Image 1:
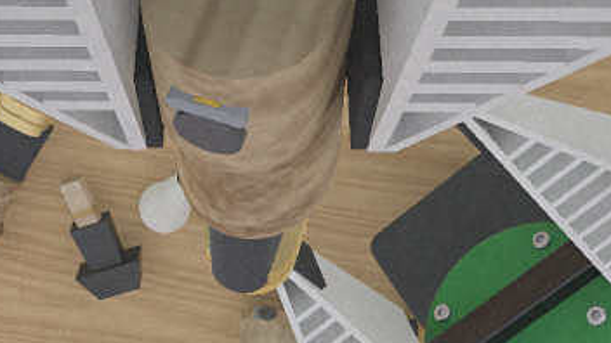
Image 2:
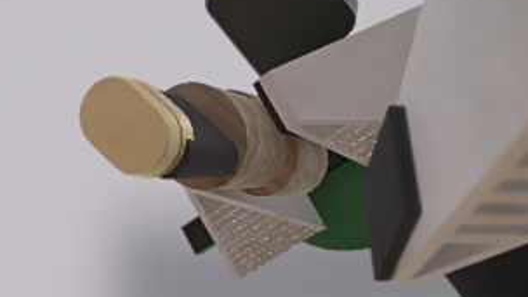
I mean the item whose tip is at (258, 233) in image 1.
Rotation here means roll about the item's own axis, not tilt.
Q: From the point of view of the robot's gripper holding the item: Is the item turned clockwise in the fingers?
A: yes

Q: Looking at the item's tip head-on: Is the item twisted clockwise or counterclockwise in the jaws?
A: counterclockwise
